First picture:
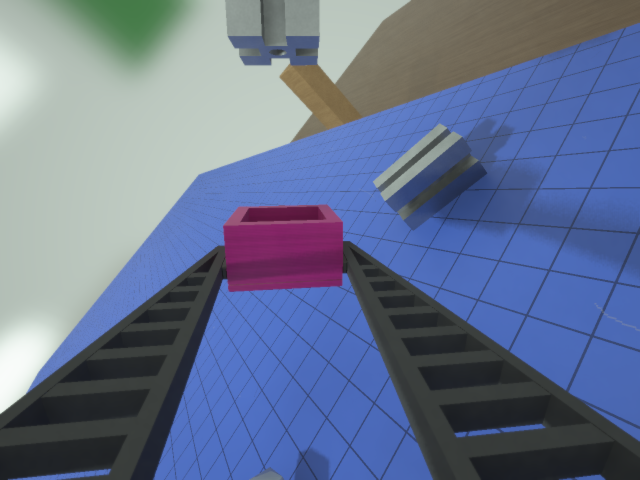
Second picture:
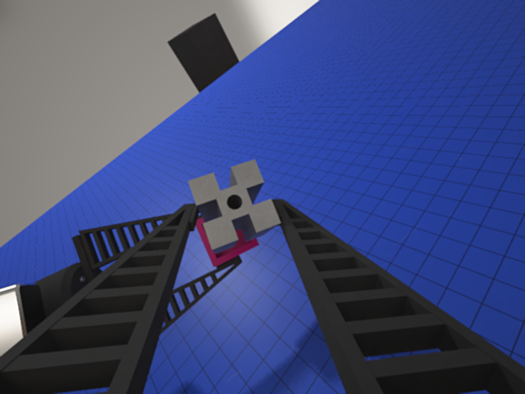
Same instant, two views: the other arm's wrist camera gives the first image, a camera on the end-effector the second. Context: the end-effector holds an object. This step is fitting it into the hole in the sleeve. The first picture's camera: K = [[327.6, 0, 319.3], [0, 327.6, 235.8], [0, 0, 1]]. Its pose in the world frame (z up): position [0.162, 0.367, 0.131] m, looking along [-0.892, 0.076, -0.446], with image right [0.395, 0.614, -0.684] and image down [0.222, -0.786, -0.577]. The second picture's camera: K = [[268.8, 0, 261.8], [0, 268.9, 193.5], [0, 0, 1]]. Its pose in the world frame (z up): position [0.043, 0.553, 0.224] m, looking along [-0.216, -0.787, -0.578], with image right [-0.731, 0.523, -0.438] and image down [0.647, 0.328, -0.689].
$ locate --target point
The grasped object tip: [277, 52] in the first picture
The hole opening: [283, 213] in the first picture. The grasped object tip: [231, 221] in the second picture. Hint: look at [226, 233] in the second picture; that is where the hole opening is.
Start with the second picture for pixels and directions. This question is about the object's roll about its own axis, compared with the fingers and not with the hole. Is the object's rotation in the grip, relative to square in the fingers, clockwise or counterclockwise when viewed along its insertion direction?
Counterclockwise
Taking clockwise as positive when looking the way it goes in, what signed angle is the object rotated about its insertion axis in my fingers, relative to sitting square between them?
-18°
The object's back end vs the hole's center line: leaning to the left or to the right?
Right
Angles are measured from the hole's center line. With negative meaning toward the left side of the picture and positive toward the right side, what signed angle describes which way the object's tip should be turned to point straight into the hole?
+3°
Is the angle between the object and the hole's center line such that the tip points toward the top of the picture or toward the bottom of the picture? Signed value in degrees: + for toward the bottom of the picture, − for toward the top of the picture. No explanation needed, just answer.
+1
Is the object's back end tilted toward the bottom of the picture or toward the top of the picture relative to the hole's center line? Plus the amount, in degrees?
Up, 1°
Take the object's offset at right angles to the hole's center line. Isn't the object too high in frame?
Yes
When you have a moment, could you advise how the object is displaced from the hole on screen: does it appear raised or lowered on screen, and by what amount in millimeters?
Raised, 2.5 mm
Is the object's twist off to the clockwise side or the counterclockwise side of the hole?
clockwise
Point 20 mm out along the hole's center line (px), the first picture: [282, 161]
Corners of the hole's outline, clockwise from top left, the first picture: [248, 208], [317, 206], [327, 219], [240, 222]
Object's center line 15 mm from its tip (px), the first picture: [276, 7]
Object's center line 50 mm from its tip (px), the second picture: [234, 203]
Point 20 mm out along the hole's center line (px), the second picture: [225, 230]
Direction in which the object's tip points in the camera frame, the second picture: [-0.14, 0.24, 0.96]
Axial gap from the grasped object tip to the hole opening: 59.5 mm
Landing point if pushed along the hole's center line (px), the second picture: [232, 230]
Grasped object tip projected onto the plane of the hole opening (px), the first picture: [283, 211]
